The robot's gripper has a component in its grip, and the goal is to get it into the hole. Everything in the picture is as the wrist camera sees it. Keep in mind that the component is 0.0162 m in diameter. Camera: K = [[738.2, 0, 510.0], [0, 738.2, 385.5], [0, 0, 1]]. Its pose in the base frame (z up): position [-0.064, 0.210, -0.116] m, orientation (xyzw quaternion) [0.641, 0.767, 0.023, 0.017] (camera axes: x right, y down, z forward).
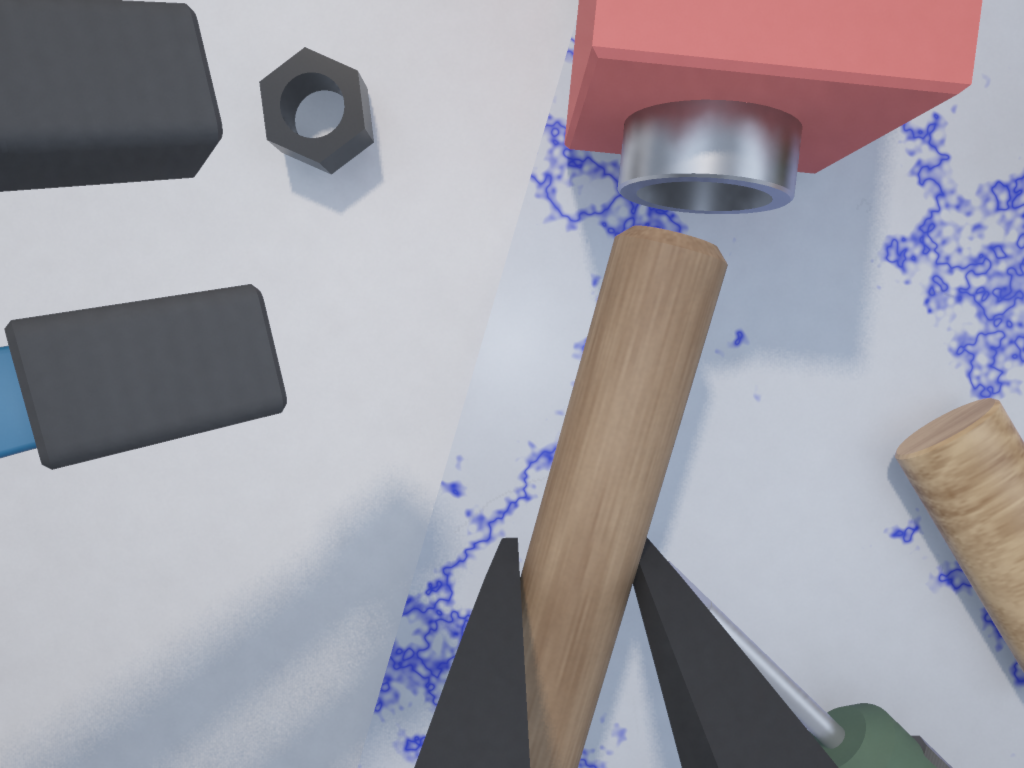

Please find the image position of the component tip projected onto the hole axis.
(698, 242)

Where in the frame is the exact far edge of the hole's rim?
(700, 210)

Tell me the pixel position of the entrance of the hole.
(703, 197)

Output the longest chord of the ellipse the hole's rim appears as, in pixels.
136 px

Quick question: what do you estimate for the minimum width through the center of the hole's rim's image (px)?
29 px

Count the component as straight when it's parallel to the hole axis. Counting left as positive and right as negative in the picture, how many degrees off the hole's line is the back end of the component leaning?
9.9°

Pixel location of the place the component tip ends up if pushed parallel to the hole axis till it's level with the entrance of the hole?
(679, 190)

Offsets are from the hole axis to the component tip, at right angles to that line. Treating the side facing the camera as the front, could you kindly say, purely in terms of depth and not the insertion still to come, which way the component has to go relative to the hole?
Toward the back

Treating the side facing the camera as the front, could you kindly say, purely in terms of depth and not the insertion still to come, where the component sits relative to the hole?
In front of it

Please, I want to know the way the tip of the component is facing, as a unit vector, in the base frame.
[-0.99, 0.08, 0.07]

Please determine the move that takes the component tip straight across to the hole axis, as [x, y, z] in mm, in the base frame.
[-0.3, 4.0, -2.6]

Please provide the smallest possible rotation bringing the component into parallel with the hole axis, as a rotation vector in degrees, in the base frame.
[0, -4, 9]

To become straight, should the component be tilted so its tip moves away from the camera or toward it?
It should be tilted so its tip moves away from the camera.

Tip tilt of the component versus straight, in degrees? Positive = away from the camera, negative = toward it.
-1.9°

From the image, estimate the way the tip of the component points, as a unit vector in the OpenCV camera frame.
[0.26, -0.96, -0.12]

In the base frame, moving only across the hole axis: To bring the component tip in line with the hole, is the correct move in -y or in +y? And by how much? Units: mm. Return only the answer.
+y, 4 mm

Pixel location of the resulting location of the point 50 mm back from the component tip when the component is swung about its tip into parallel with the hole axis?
(636, 586)

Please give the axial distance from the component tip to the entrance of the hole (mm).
6 mm

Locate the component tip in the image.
(674, 237)

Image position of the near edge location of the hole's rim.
(705, 181)

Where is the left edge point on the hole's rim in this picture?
(636, 194)
